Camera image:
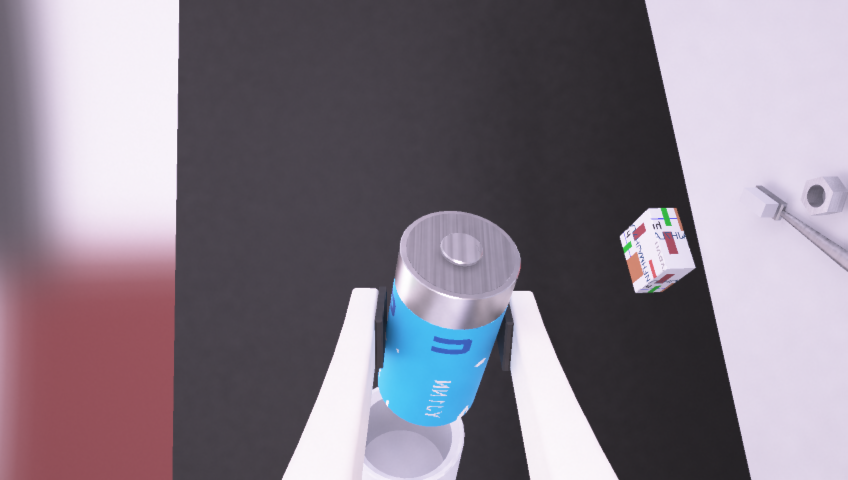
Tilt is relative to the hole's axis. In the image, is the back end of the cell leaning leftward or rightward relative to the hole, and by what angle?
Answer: Rightward, 4°
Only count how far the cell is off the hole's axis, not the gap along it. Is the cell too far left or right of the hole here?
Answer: right
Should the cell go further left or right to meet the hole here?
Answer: left
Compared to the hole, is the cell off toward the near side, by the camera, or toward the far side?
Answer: Toward the far side, 2.0 mm.
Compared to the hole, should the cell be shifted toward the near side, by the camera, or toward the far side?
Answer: Toward the near side, 2.0 mm.
